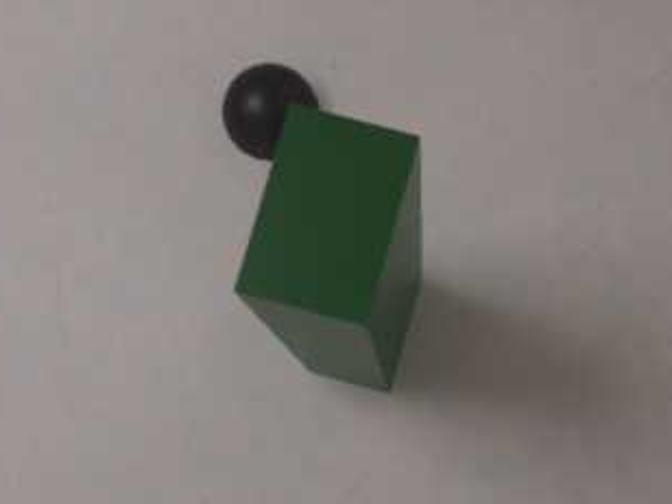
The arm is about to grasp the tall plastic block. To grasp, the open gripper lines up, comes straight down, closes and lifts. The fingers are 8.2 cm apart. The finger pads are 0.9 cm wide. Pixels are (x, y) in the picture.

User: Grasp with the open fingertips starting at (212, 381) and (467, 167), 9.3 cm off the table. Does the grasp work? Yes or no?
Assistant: Yes
